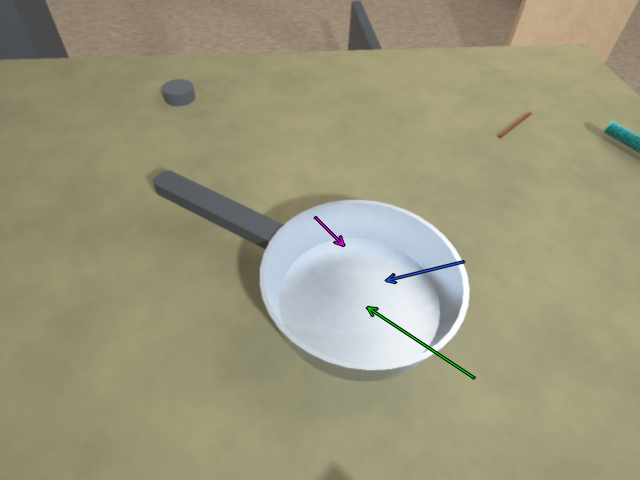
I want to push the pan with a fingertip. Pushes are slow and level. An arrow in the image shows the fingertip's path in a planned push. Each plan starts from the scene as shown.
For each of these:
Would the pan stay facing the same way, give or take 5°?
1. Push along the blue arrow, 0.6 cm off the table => Yes
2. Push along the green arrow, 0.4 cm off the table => Yes
